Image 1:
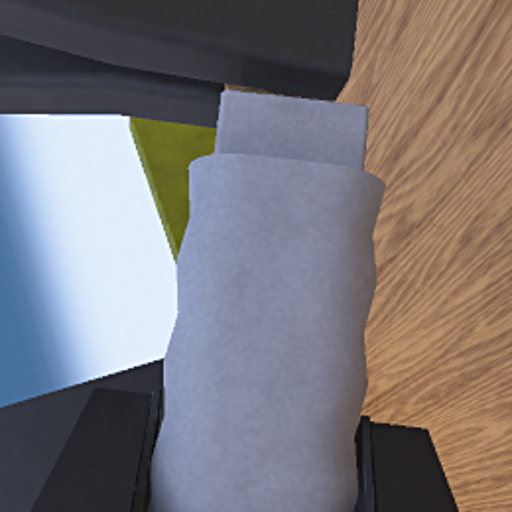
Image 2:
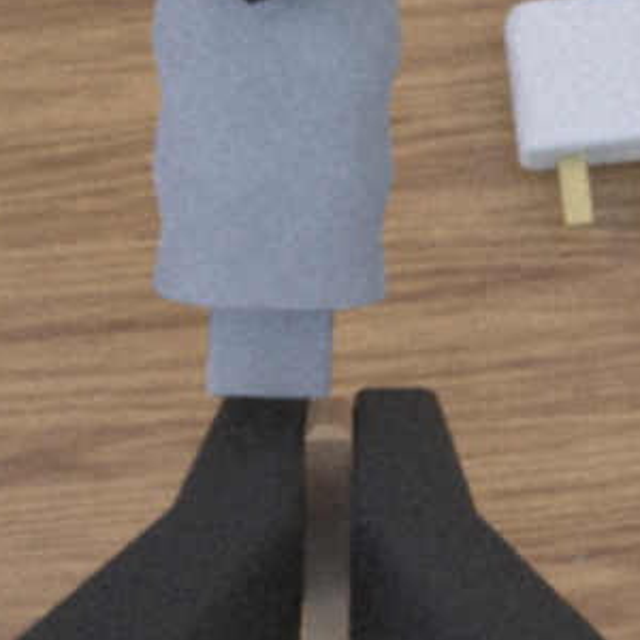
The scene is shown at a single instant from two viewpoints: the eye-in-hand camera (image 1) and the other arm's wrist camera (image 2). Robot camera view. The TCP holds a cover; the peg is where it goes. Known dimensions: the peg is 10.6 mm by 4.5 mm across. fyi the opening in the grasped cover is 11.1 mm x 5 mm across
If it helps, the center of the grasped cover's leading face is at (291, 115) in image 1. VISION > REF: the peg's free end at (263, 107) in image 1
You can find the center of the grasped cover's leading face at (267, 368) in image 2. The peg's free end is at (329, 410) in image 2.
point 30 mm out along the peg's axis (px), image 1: (243, 328)
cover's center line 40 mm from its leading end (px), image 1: (255, 436)
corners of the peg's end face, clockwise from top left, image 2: (319, 396), (341, 397), (340, 424), (317, 424)
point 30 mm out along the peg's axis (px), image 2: (332, 107)
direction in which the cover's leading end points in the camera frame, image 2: [-0.06, 0.94, 0.33]
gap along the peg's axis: 3 mm
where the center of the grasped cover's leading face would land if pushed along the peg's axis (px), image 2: (267, 400)
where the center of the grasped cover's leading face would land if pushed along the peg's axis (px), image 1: (293, 89)
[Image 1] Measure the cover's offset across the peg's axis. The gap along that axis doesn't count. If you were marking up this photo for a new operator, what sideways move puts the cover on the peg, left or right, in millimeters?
Left, 4 mm
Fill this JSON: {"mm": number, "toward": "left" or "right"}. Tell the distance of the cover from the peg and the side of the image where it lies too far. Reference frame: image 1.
{"mm": 4, "toward": "right"}
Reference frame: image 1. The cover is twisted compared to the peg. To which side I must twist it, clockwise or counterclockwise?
Clockwise
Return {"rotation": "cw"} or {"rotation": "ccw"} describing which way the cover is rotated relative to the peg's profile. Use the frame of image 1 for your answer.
{"rotation": "ccw"}
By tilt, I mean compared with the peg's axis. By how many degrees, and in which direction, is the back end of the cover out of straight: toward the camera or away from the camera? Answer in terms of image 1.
2°, away from the camera
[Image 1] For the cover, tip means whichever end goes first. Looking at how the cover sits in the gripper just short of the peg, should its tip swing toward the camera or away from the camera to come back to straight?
Its tip should swing 2° away from the camera.
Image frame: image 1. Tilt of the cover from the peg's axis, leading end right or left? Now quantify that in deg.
right, 1°
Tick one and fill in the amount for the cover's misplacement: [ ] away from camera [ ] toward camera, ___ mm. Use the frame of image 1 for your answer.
Toward camera, 6 mm
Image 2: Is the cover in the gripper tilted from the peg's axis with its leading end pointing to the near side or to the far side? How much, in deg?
far side, 1°
